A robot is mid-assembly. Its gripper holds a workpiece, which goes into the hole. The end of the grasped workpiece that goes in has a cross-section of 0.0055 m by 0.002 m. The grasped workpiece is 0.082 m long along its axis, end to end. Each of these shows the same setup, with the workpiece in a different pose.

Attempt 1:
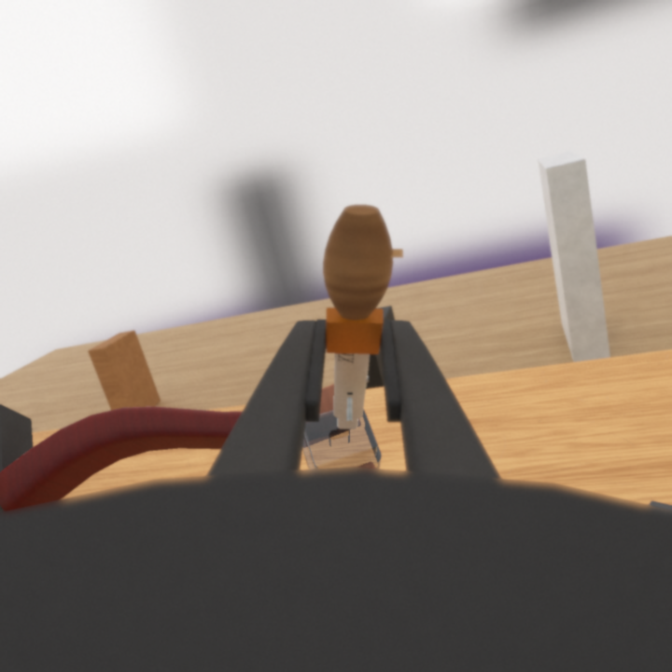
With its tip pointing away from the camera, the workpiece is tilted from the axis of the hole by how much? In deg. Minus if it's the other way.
-2

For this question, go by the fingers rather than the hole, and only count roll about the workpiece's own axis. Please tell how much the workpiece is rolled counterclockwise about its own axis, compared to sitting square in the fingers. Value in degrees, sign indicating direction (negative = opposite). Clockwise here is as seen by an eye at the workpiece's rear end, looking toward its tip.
0

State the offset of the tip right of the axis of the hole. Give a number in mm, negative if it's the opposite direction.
2.4

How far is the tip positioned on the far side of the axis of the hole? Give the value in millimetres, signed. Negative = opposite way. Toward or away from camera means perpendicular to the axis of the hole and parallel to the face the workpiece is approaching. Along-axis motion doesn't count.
-1.2

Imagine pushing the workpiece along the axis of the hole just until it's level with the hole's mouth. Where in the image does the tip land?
[347, 436]

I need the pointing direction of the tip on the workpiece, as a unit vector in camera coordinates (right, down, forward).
[-0.01, 0.54, 0.84]

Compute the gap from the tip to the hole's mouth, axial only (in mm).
8.5

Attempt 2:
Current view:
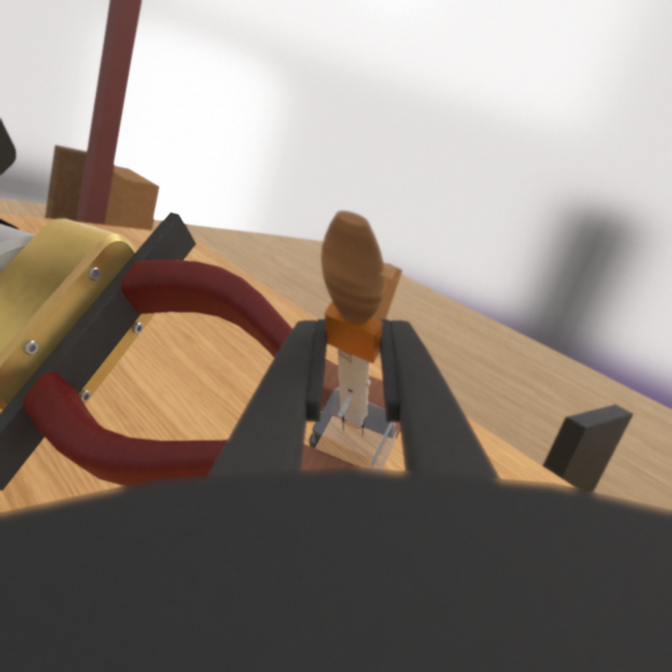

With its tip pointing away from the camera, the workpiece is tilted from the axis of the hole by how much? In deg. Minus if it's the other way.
0

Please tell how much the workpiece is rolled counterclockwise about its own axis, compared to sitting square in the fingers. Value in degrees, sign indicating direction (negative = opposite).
-26

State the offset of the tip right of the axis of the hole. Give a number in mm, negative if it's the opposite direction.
0.2

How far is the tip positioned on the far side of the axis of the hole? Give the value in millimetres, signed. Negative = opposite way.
0.3

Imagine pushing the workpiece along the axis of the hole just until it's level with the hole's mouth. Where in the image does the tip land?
[353, 420]

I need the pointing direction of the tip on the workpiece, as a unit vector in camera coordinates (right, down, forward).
[0.03, 0.50, 0.86]

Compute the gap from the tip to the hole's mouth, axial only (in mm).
0.2

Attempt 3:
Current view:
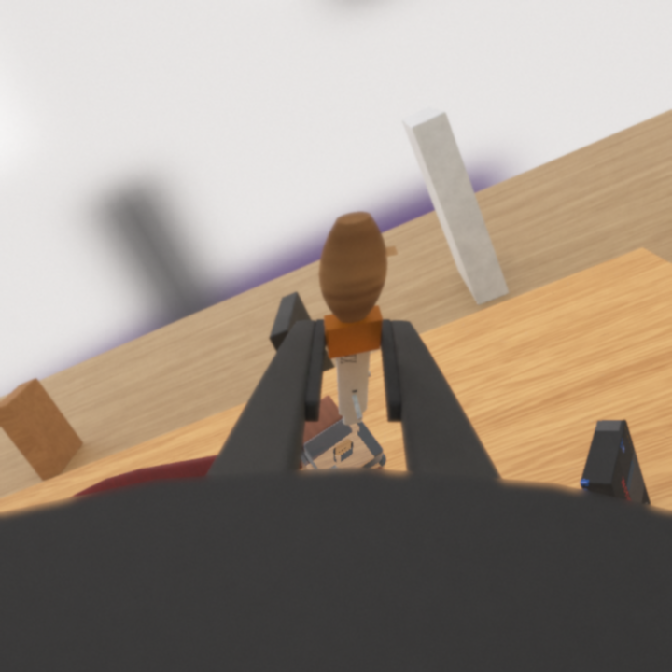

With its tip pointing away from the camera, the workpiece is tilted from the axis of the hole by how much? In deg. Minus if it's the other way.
-2

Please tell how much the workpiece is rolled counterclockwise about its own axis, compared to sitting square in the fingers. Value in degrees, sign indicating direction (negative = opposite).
13

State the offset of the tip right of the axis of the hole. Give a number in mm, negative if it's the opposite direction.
2.5

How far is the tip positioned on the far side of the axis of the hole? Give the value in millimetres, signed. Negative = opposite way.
4.3

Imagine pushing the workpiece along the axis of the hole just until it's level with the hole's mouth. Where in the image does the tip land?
[352, 433]

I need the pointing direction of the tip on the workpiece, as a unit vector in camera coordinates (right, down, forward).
[0.02, 0.51, 0.86]

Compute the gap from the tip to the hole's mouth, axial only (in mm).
10.2

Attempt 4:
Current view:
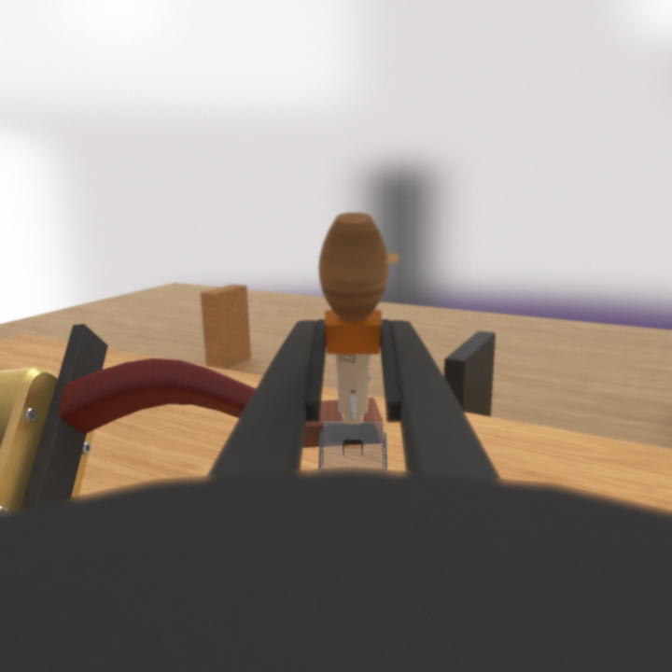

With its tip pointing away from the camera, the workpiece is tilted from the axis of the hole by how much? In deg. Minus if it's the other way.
0

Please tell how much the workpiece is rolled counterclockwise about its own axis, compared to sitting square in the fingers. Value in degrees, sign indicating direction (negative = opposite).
0

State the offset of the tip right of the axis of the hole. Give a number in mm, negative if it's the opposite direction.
0.0

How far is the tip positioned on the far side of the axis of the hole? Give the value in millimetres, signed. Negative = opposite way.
0.0

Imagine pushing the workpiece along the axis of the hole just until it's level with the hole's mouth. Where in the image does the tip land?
[352, 444]

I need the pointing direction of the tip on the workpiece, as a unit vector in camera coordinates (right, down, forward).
[0.02, 0.51, 0.86]

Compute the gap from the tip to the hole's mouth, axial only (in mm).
18.5

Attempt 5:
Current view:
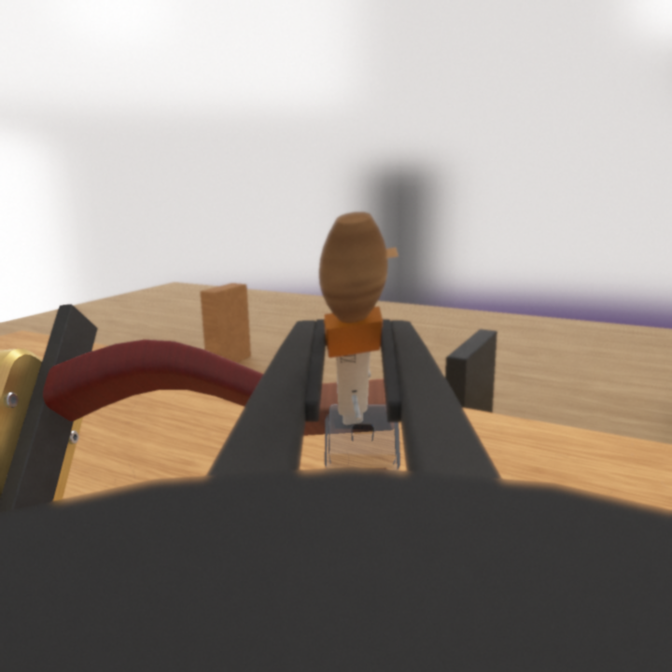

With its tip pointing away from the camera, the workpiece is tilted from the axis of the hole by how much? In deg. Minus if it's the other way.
0

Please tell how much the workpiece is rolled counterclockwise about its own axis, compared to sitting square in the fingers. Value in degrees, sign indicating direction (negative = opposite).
10

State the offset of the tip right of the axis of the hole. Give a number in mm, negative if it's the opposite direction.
-2.7

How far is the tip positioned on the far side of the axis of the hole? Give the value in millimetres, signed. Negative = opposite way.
2.0

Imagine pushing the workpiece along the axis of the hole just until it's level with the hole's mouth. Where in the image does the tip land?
[352, 422]

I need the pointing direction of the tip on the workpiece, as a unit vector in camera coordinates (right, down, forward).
[0.02, 0.51, 0.86]

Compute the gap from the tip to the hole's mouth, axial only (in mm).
0.9

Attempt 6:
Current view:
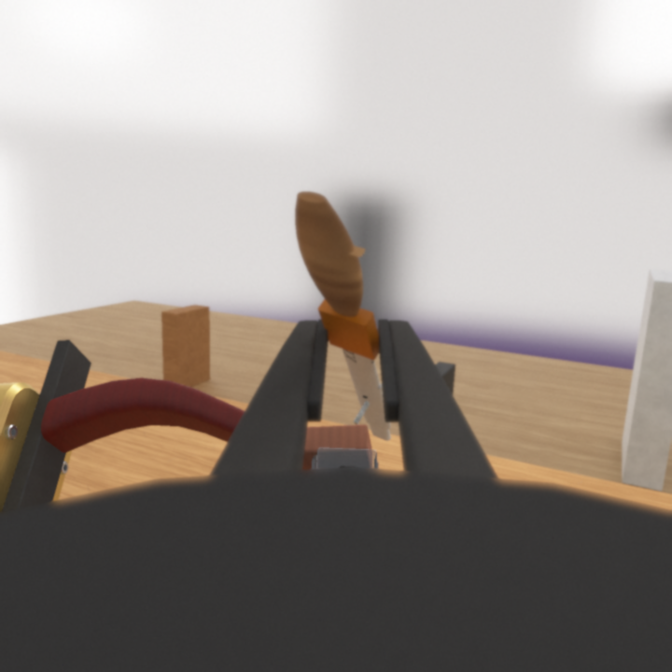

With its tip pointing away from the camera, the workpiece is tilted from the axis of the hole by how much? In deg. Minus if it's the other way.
0

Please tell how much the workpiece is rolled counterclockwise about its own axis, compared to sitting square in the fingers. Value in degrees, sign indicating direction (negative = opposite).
-29

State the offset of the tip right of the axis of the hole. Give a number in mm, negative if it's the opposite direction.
6.9

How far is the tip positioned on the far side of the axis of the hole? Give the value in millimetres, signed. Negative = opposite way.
2.6

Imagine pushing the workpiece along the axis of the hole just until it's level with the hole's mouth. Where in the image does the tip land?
[371, 469]

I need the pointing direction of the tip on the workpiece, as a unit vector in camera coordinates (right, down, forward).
[0.20, 0.59, 0.78]

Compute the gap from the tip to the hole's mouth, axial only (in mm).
25.7

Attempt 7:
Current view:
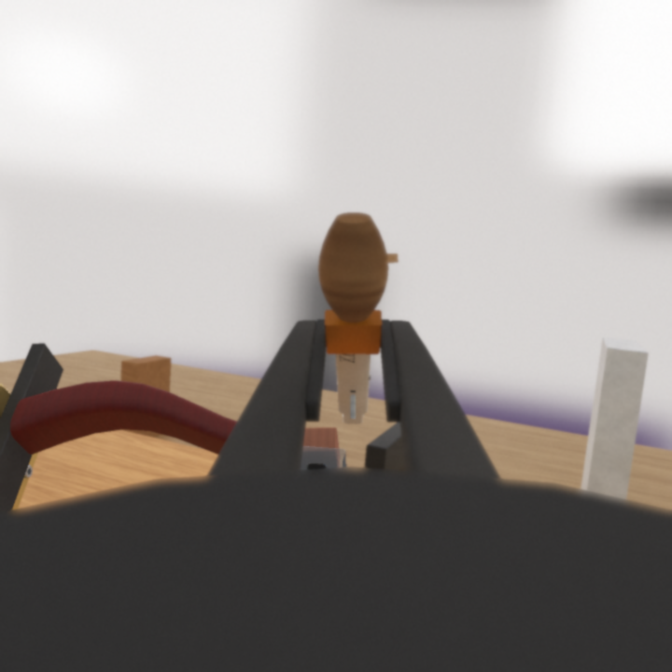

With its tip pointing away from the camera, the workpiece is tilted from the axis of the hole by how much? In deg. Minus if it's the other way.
10

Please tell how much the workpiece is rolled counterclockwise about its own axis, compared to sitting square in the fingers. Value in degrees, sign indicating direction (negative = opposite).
0

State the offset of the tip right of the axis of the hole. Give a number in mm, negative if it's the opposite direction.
6.7

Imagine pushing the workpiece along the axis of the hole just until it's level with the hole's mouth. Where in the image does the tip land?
[338, 469]

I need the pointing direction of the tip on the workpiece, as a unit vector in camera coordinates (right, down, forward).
[0.02, 0.51, 0.86]

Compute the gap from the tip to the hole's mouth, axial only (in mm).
30.0

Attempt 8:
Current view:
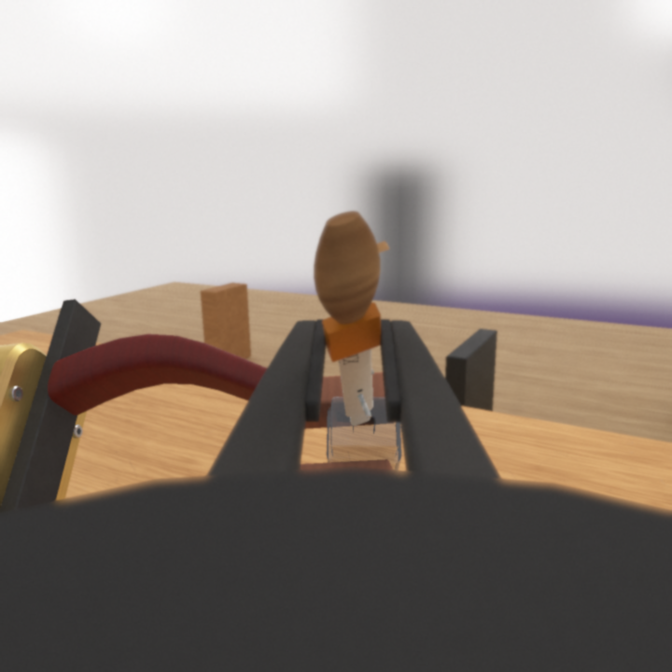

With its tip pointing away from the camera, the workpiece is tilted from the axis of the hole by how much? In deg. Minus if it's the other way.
0

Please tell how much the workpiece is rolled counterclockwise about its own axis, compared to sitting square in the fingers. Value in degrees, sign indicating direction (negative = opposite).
21

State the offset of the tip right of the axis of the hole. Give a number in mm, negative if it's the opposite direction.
-1.1

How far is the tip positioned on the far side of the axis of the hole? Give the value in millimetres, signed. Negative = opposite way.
-0.5

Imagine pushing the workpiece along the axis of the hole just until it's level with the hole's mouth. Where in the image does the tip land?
[360, 422]

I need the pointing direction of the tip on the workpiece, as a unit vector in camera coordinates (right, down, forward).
[0.07, 0.50, 0.86]

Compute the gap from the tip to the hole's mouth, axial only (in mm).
1.7
